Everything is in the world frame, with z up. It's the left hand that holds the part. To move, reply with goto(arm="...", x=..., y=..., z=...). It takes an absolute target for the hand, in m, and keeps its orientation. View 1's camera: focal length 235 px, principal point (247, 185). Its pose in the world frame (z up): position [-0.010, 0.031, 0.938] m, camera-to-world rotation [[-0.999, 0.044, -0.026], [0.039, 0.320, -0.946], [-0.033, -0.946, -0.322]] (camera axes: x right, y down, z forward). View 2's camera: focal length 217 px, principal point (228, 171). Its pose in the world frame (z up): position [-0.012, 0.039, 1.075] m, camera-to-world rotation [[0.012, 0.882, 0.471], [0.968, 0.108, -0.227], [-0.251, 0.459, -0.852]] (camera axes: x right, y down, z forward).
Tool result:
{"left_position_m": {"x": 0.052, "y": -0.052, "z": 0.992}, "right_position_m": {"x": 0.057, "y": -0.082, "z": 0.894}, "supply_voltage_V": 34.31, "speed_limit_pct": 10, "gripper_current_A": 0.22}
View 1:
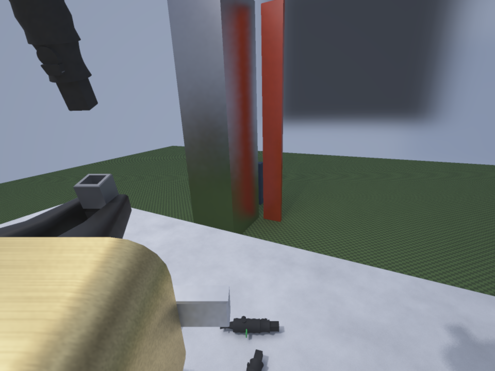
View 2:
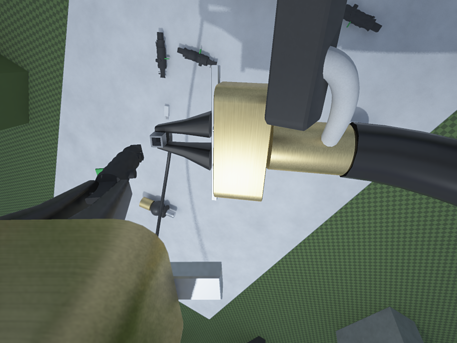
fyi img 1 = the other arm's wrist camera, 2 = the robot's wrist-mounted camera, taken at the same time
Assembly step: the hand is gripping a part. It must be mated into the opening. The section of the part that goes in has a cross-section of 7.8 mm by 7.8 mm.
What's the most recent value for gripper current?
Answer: 0.22 A
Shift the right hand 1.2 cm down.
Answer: goto(arm="right", x=0.057, y=-0.082, z=0.882)
